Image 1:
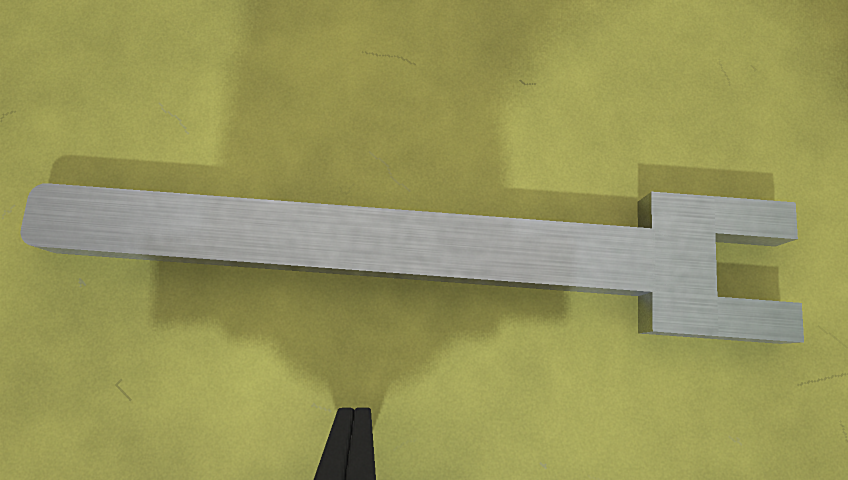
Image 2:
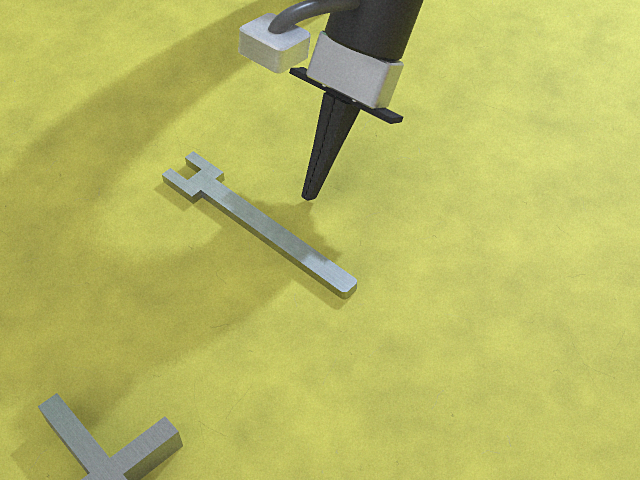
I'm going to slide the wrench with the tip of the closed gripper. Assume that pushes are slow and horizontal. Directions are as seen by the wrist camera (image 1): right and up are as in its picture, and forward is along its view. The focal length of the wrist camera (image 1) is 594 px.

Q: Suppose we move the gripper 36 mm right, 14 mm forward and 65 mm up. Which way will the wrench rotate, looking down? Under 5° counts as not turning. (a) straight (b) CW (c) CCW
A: a

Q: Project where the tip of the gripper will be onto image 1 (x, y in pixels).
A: [477, 201]

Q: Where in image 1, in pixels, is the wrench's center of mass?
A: [448, 248]

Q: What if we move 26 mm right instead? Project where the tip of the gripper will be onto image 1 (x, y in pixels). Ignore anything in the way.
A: [447, 425]
